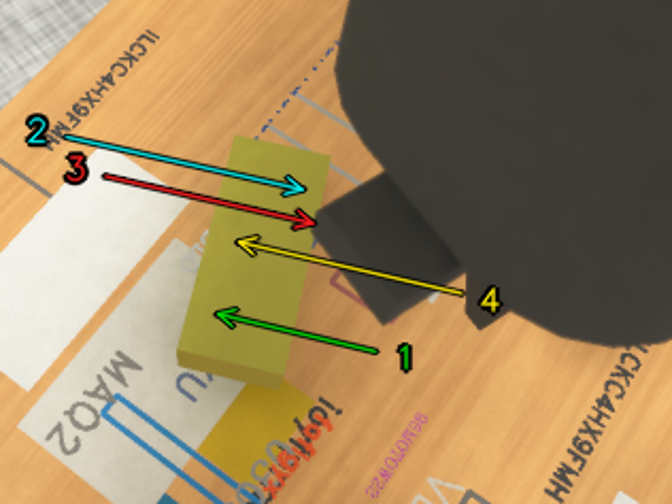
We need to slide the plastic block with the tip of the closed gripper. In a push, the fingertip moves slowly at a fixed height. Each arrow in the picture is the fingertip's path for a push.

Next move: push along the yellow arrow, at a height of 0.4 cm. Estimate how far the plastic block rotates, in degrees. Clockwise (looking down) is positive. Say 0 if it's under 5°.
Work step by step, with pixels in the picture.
The push goes from (462, 293) to (238, 242).
In the picture, it goes mostly left.
The center of mass is at (256, 258). Projected to the push's height, it's at (255, 262).
The push's line passes above the center of mass.
Pushing left, above the center of mass, turns it counterclockwise.
Answer: -24
